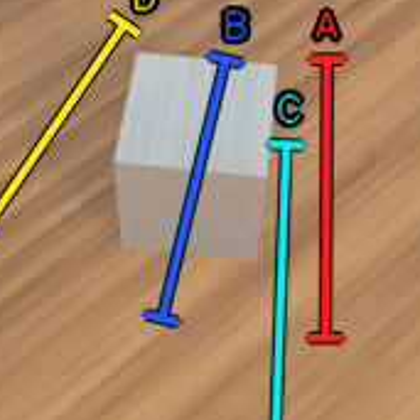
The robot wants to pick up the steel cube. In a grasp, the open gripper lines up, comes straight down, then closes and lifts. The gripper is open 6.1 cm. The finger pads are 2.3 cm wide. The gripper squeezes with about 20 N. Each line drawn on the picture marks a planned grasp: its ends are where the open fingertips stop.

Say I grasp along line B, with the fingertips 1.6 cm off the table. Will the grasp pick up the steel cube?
Yes
